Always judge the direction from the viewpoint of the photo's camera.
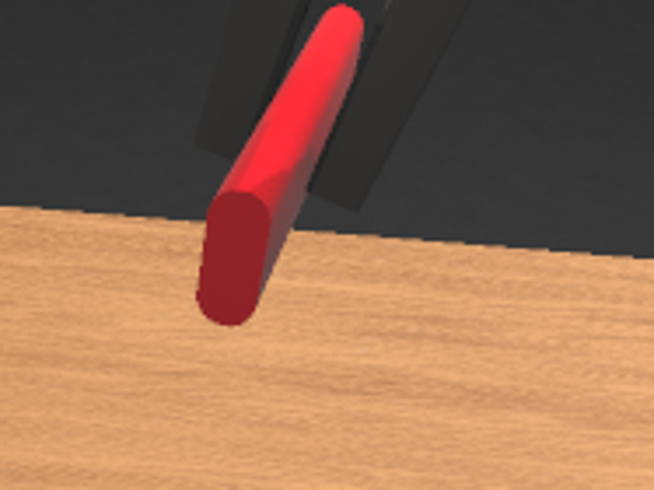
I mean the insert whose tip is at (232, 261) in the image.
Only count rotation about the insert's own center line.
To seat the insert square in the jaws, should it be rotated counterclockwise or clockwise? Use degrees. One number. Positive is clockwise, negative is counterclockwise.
+12
